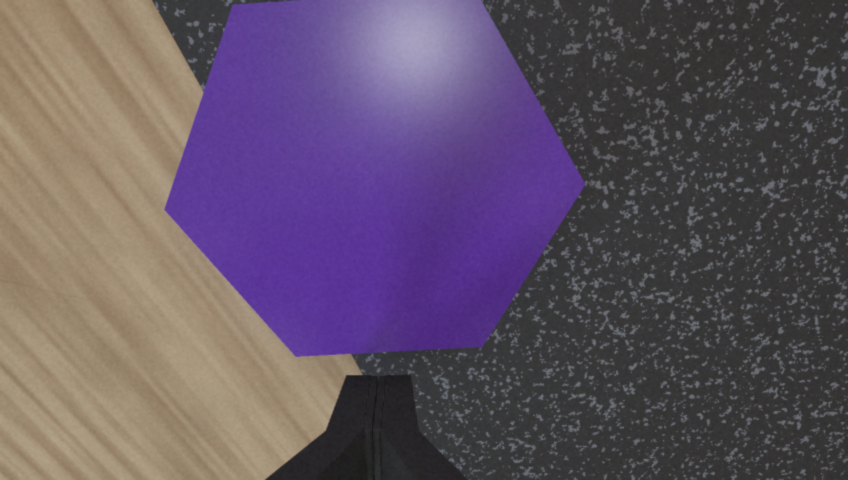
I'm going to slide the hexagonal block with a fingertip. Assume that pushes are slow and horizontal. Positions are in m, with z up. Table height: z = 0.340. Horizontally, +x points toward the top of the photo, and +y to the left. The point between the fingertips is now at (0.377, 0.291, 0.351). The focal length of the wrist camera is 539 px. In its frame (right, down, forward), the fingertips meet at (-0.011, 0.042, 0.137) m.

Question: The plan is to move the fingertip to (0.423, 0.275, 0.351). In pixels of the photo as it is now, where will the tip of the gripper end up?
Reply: (447, 235)

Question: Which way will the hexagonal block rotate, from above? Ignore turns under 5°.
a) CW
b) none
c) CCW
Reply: c

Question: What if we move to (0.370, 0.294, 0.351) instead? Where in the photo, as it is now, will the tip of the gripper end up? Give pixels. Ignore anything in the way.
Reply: (369, 425)
